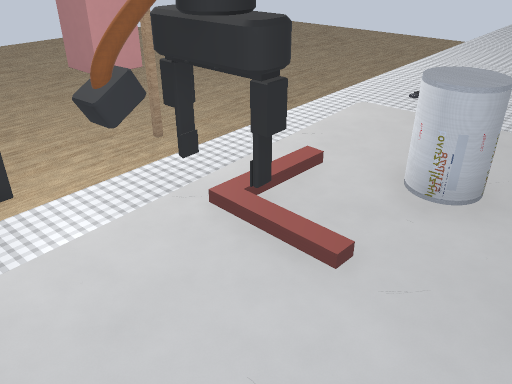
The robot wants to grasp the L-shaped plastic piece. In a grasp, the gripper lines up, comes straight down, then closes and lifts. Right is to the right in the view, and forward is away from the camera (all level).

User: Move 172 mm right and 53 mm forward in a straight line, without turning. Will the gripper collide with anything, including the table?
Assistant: Yes.
